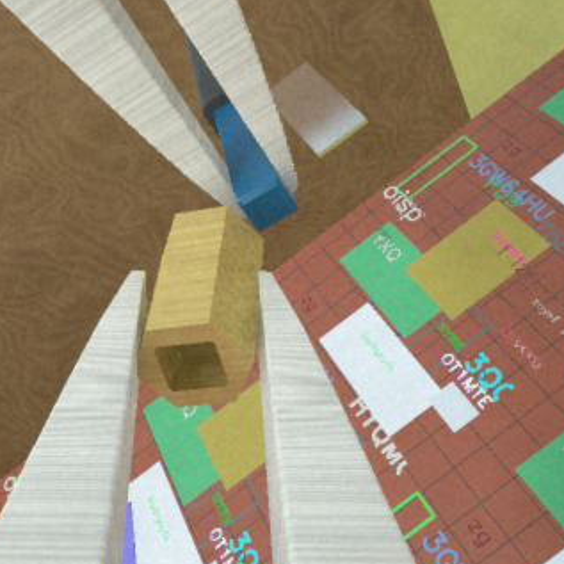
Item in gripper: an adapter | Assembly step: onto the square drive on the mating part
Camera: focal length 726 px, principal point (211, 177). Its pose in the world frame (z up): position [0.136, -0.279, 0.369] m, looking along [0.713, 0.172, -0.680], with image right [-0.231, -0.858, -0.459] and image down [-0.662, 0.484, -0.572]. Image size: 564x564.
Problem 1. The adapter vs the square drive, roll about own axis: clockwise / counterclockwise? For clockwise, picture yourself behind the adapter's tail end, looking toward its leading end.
clockwise
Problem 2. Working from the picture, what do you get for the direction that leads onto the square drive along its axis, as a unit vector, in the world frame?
[0.97, 0.00, -0.26]
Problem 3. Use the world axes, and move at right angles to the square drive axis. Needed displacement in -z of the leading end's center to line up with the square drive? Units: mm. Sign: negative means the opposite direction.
+3.4
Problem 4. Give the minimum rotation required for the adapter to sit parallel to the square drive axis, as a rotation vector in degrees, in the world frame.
[3, -4, 12]
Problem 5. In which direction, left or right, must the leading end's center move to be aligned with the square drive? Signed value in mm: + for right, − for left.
+16.3
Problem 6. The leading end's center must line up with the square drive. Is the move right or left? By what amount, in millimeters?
right, 16.3 mm
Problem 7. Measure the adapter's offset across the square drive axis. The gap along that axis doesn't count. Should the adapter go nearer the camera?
Yes
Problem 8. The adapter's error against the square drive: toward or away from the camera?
Away
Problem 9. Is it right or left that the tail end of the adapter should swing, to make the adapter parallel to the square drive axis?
right
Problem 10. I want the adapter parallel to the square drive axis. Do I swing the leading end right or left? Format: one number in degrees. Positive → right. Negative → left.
-13
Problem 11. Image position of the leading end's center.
(213, 245)
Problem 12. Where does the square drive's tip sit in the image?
(268, 208)
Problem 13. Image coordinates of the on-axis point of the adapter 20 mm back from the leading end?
(203, 298)
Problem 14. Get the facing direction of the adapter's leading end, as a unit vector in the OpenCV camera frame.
[0.11, -0.53, 0.84]
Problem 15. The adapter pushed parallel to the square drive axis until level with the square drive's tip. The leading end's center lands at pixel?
(209, 227)
